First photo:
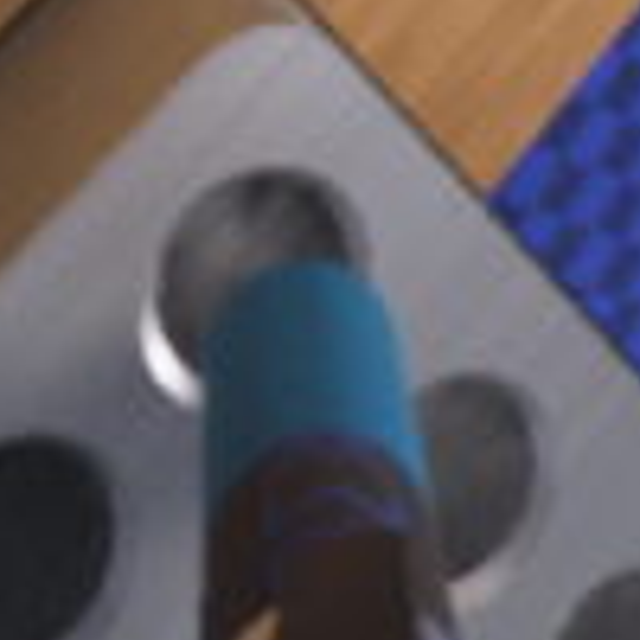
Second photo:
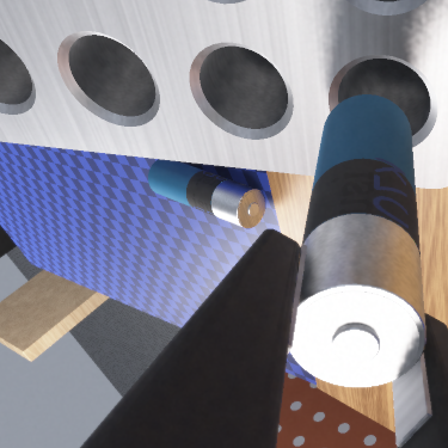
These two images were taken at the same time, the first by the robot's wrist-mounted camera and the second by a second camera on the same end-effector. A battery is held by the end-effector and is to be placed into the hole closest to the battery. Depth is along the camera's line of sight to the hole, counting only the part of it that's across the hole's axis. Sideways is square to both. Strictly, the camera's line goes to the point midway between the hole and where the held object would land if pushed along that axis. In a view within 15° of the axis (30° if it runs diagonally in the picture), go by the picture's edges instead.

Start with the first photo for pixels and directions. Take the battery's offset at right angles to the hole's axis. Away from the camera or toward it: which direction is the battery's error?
Away from the camera.
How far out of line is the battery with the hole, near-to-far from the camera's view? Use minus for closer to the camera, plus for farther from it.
+1.4 mm
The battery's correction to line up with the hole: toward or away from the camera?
Toward
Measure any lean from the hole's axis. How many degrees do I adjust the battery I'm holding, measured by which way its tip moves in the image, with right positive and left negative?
-13°
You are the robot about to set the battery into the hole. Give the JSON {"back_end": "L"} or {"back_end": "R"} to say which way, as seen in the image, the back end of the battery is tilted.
{"back_end": "L"}
